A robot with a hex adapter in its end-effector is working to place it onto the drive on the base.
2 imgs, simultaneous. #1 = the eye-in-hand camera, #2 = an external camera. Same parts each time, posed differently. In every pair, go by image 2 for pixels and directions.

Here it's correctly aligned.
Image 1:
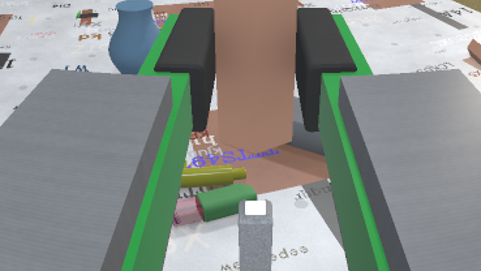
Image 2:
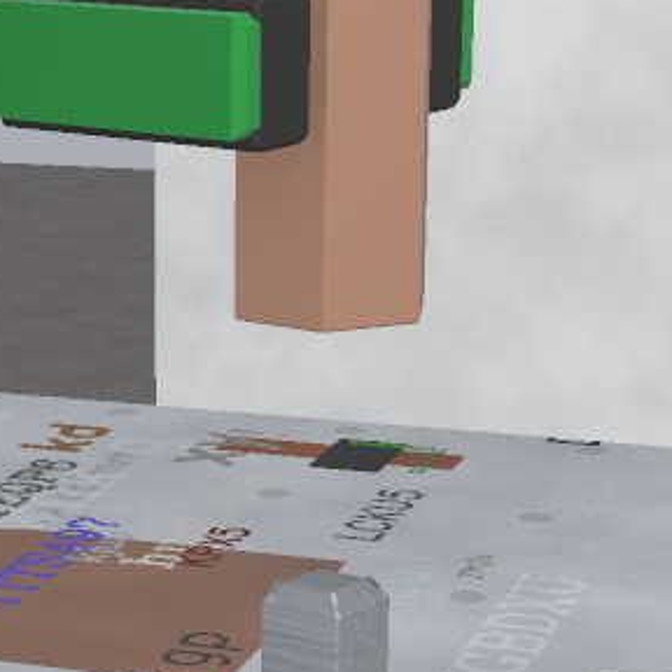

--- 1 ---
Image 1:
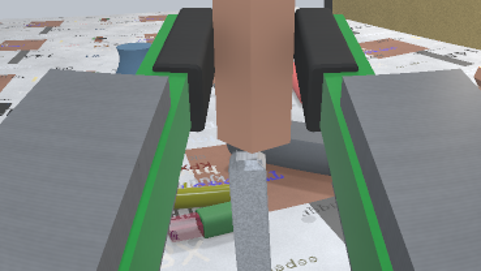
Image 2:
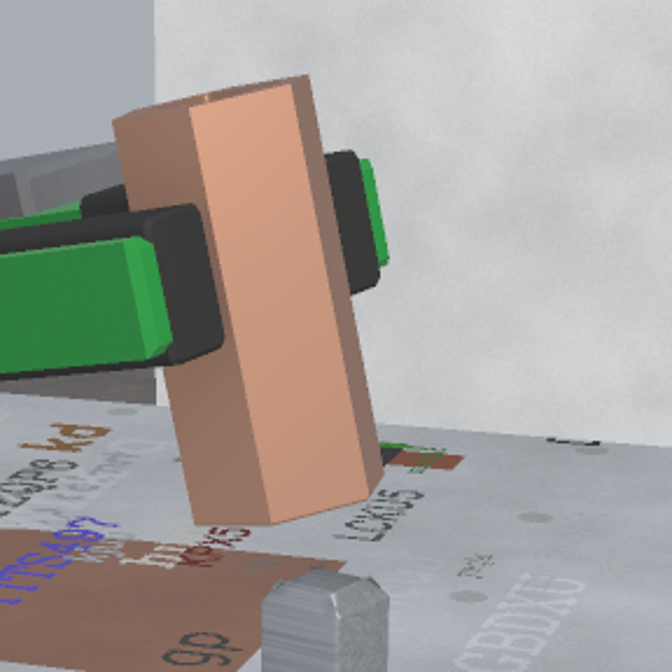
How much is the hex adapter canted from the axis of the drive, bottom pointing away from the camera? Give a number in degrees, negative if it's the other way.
-4

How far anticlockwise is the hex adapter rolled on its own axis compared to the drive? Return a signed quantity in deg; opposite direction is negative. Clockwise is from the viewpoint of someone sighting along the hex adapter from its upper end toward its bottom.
-5

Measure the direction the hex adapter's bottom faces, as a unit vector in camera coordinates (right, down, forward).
[0.21, 0.96, 0.20]

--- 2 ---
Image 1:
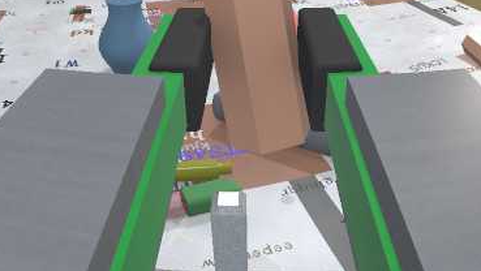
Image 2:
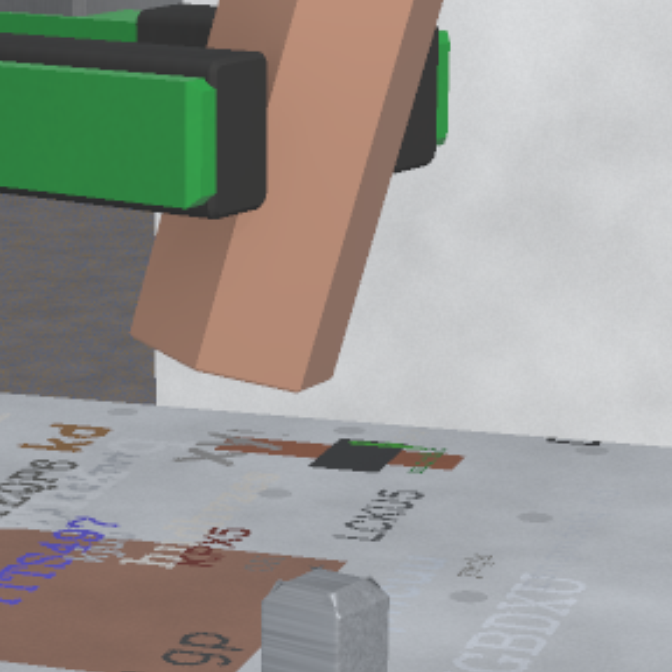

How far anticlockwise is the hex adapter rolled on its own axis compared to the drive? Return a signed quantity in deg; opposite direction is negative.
-14

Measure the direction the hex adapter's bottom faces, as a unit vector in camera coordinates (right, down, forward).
[-0.24, 0.92, 0.31]

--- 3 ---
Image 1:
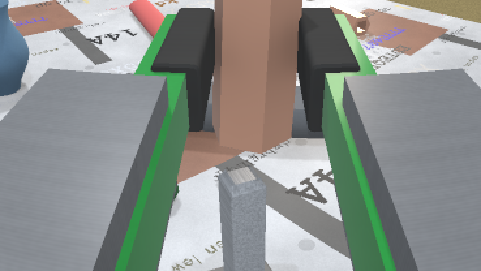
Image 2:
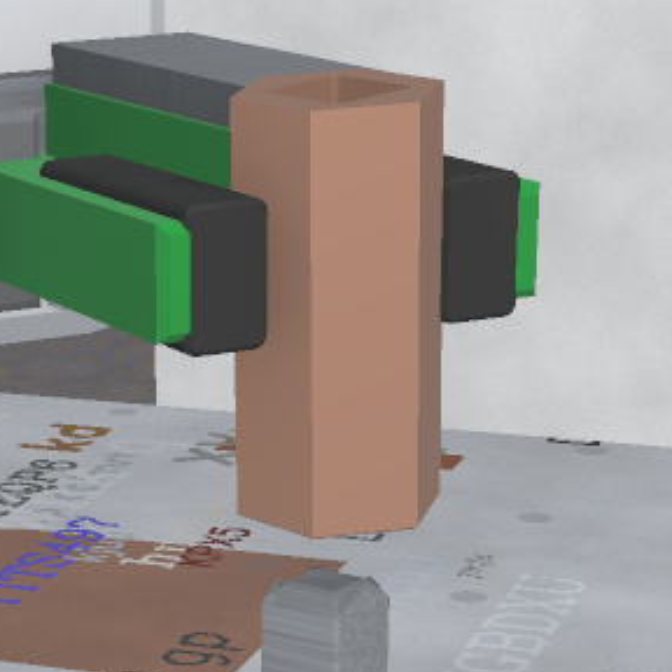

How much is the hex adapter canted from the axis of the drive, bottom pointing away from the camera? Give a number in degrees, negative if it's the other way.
3

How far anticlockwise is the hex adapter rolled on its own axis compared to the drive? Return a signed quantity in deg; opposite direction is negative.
-10

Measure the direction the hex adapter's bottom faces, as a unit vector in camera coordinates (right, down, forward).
[0.05, 0.93, 0.35]
